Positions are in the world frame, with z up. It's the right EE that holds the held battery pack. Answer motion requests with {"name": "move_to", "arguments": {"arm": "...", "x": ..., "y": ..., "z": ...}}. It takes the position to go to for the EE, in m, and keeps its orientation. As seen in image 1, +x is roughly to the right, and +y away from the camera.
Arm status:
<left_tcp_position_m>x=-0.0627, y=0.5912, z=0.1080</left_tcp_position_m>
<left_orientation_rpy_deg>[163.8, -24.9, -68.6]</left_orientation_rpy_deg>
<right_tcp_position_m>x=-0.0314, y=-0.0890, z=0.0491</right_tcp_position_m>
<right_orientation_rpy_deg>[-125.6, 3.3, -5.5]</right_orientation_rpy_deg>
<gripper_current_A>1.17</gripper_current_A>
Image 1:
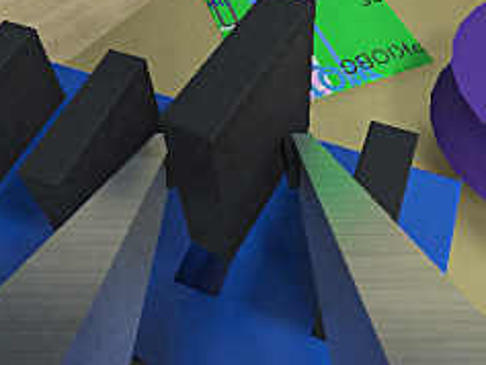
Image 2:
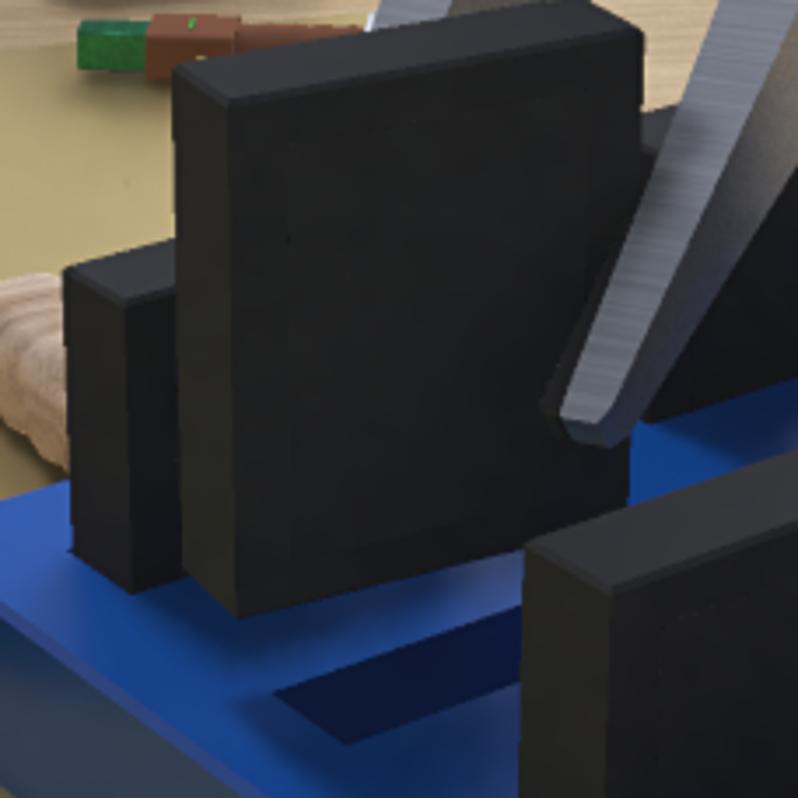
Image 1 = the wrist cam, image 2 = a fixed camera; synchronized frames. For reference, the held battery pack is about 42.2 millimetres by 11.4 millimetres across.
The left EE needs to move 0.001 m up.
{"name": "move_to", "arguments": {"arm": "left", "x": -0.0627, "y": 0.5912, "z": 0.1090}}
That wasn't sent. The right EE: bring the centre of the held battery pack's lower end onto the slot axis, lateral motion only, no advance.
{"name": "move_to", "arguments": {"arm": "right", "x": -0.0391, "y": -0.0913, "z": 0.0491}}
